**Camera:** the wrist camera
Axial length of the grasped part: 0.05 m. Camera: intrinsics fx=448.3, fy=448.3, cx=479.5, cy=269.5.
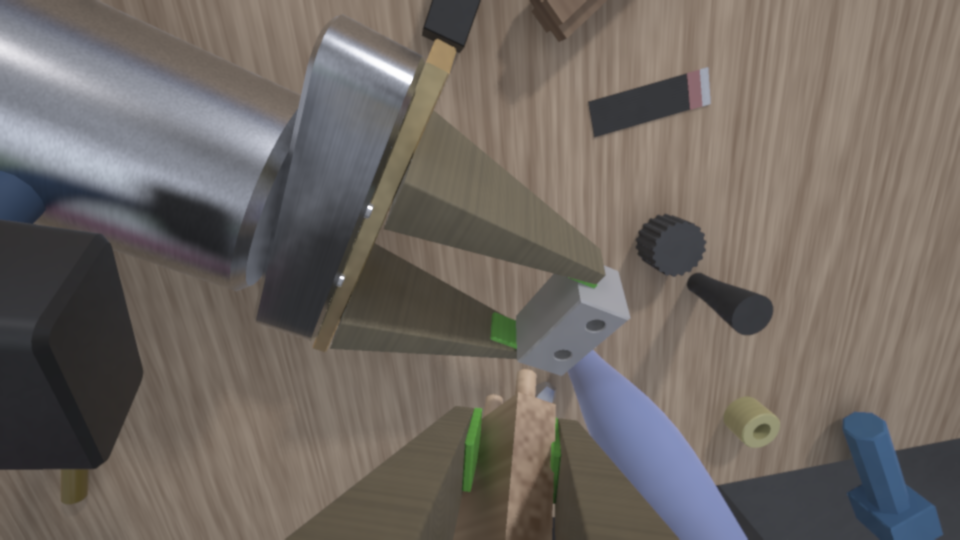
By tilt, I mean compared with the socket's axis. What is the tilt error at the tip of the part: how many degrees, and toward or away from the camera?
3.8° toward the camera
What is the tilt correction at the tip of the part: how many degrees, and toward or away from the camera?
3.8° away from the camera
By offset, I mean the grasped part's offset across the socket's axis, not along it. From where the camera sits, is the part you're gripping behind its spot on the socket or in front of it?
In front
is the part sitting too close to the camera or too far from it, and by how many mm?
too close to the camera, 19.5 mm
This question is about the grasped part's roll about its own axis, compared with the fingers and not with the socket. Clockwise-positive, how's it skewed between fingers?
+26.2°
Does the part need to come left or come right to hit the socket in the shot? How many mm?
Right, 23.5 mm
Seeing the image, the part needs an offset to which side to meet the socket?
The right
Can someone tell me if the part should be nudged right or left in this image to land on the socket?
It should be nudged right.
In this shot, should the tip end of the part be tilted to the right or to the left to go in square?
It should be tilted to the left.
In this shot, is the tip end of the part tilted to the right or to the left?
It's tilted to the right.
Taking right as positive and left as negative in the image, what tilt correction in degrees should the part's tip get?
-6.6°
